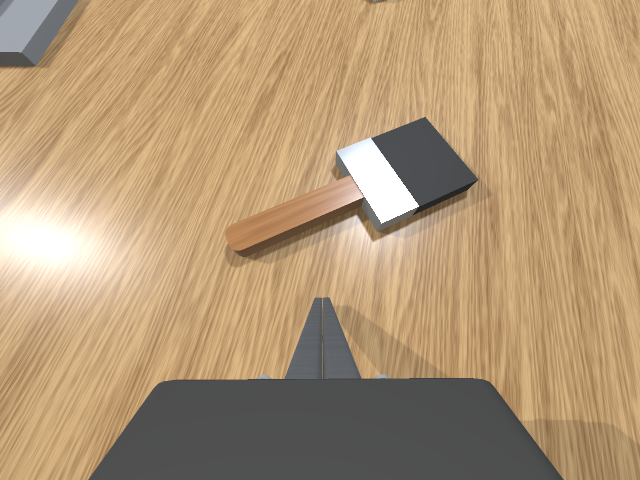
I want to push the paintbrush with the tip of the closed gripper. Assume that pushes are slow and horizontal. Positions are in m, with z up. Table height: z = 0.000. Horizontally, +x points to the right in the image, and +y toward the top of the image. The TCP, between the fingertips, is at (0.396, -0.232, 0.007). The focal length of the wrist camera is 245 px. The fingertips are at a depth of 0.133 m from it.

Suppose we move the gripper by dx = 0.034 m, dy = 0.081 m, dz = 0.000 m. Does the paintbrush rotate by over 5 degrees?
No

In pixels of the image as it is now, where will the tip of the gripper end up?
(372, 175)

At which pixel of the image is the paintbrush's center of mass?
(369, 185)

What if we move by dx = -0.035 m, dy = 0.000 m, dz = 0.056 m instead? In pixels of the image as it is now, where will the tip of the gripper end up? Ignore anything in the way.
(217, 278)

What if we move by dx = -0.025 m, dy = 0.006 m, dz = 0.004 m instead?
(276, 287)
